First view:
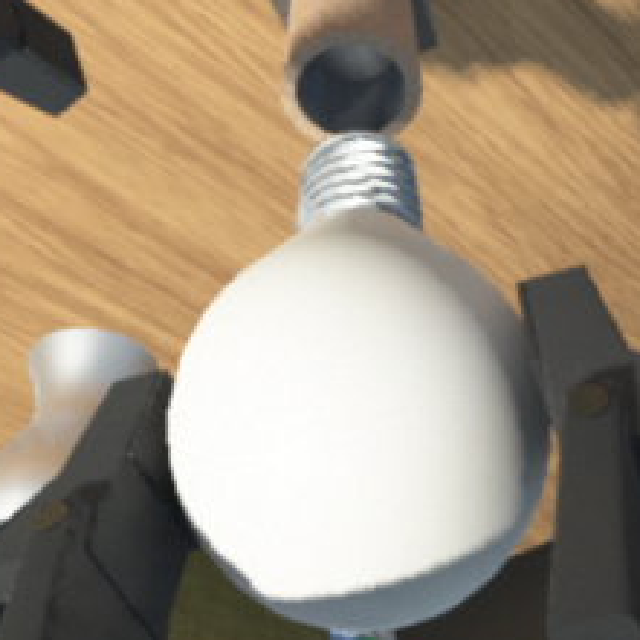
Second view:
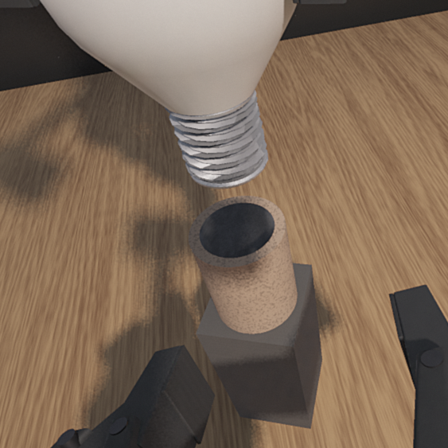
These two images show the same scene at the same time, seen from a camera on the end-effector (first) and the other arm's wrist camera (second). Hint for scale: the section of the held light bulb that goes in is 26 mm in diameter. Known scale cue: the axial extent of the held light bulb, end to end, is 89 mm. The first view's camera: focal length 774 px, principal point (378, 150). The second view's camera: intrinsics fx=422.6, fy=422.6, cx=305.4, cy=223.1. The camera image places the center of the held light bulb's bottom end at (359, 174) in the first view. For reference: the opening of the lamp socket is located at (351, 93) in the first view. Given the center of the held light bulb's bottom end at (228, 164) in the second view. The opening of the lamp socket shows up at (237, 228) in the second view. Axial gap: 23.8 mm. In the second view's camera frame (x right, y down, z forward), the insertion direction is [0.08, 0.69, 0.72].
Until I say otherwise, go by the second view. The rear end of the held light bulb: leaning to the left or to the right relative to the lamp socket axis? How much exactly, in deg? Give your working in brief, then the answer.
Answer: Leading end at (228, 164)
30 mm back along its center line: (205, 76)
If it were straight, that would be at (205, 76)
The difference has a component of 0.0 px to the right
At about 3.76 px/mm, that's 0.0 / 3.76 = 0.0 mm
Its rear end leans asin(0.0 / 30) = 0° that way
So: 0°
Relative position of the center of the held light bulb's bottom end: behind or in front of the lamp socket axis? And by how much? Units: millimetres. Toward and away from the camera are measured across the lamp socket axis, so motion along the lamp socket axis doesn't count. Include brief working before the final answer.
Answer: The second view: leading end at (228, 164), lamp socket at (237, 228)
The first view: leading end at (359, 174), lamp socket at (351, 93)
Let g be the gap along the axis, d the offset away from the second view's camera, and s the offset to the right in the second view
s ≈ 3.0 mm
In the second view it looks 20.5 mm out along the axis: 0.71 g + 0.7 d - 0.01 s = 20.5
In the first view it looks 1.8 mm across the axis (right is positive): 0.75 d - 0.66 s = 1.8
Solving: g = 23.9 mm, d = 5.0 mm
So: Behind, 5.0 mm
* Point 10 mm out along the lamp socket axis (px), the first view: (351, 117)
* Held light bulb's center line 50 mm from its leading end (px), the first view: (361, 361)
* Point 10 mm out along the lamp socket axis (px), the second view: (231, 208)
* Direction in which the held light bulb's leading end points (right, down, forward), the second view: [0.08, 0.69, 0.72]
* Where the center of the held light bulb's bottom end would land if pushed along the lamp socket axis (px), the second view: (242, 216)
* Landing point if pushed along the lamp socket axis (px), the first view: (358, 112)
